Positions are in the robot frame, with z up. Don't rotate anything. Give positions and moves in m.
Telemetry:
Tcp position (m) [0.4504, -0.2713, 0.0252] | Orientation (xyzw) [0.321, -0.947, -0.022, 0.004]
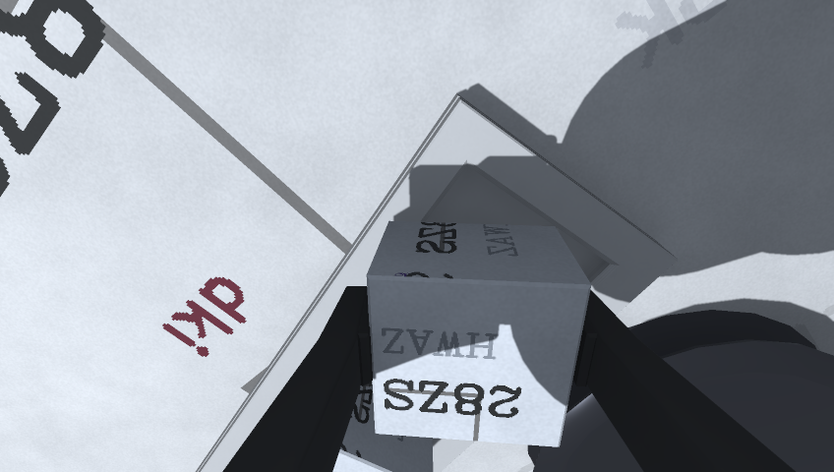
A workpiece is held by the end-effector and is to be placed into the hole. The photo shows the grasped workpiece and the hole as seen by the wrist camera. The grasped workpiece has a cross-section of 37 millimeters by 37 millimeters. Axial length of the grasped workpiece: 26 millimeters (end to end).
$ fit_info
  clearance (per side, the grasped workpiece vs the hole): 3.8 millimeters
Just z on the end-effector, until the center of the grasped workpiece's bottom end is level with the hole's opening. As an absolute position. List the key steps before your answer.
Now at [0.4504, -0.2713, 0.0252]
Move by [0.0000, 0.0000, -0.0038]
x: 0.4504 + 0.0000 = 0.4504
y: -0.2713 + 0.0000 = -0.2713
z: 0.0252 - 0.0038 = 0.0214
Answer: [0.4504, -0.2713, 0.0214]

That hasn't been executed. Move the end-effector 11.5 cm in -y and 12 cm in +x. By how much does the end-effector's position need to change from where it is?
[0.1200, -0.1150, 0.0000]
